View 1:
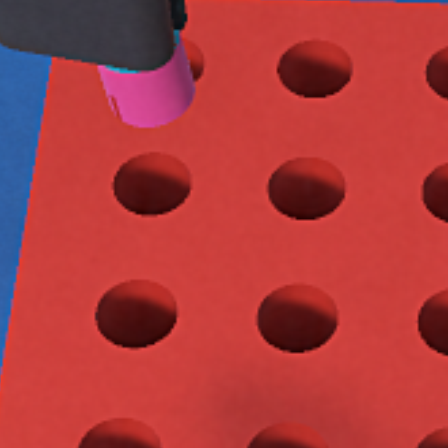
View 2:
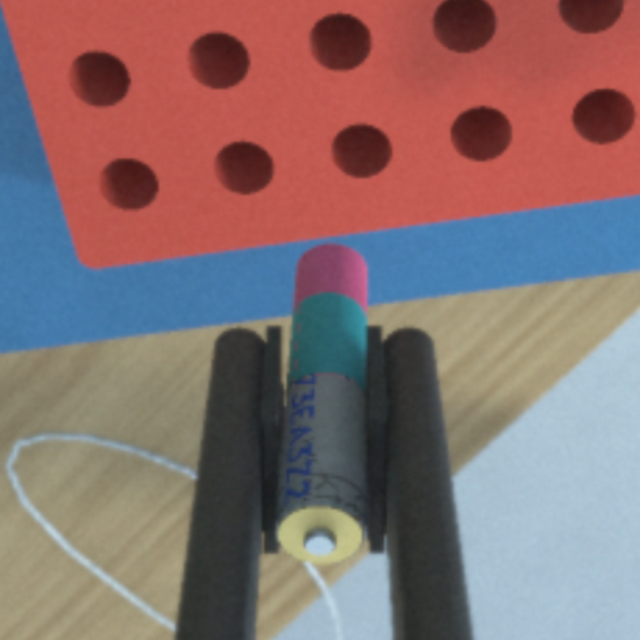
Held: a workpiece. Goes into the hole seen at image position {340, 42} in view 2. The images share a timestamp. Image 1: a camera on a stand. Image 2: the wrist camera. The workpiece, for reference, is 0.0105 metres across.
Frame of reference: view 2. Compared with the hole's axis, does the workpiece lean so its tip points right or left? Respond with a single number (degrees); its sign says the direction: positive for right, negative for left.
-1

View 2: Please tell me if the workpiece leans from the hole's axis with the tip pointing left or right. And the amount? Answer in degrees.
Left, 1 degree

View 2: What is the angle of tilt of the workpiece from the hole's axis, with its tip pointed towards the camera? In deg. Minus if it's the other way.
6

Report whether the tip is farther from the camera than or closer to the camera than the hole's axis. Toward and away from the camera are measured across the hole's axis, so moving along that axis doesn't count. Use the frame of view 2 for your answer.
Farther
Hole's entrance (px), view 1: (297, 318)
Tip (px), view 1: (153, 95)
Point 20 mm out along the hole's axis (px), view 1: (292, 235)
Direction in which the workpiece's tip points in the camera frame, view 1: [0.07, 0.58, 0.81]
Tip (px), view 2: (331, 269)
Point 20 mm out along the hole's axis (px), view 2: (336, 92)
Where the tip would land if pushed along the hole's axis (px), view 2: (340, 123)
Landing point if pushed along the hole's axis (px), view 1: (183, 297)
